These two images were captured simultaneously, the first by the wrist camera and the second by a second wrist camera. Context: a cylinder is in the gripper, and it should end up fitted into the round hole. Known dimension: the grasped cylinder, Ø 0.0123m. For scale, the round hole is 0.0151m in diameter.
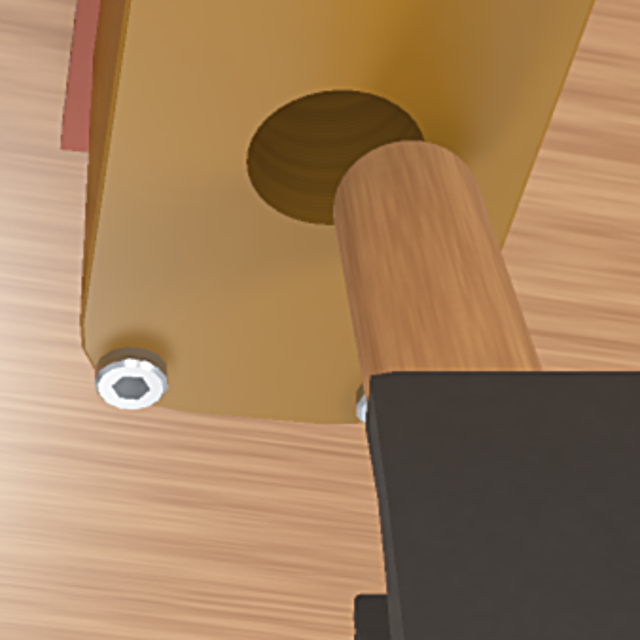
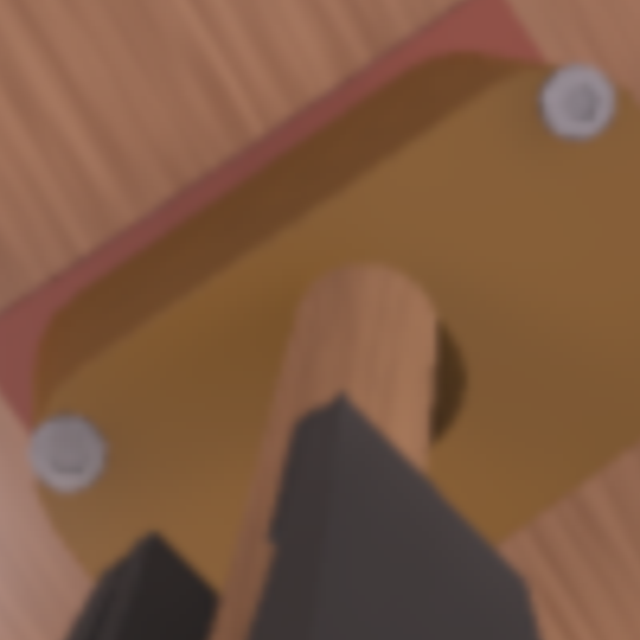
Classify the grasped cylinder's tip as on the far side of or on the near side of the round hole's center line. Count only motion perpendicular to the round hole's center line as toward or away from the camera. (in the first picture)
far side
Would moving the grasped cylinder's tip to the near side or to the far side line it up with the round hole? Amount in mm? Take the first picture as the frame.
near side, 3.4 mm
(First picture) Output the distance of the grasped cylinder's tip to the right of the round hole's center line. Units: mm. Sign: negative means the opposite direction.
5.4
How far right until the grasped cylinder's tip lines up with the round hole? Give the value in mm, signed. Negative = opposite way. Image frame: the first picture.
-5.4
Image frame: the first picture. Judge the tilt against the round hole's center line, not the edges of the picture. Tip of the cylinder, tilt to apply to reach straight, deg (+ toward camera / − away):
17.5°
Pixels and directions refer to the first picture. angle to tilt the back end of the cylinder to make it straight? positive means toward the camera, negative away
-17.5°
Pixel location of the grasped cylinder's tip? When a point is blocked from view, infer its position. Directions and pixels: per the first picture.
[405, 202]
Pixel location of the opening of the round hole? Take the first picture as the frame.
[336, 159]
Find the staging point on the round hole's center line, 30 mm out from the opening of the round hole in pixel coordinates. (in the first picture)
[360, 433]
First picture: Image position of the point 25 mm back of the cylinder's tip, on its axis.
[443, 349]
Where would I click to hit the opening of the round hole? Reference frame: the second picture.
[384, 382]
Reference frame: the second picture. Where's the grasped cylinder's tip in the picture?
[367, 324]
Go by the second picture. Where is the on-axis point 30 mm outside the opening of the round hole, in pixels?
[456, 464]
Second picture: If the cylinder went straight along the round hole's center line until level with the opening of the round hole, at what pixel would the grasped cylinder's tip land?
[362, 318]
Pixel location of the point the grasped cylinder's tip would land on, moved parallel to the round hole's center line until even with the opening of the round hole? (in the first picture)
[402, 181]
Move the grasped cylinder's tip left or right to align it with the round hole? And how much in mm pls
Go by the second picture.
right, 2.0 mm
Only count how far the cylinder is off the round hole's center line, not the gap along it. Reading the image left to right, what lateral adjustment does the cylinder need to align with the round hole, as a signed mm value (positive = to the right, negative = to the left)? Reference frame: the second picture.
+2.0 mm
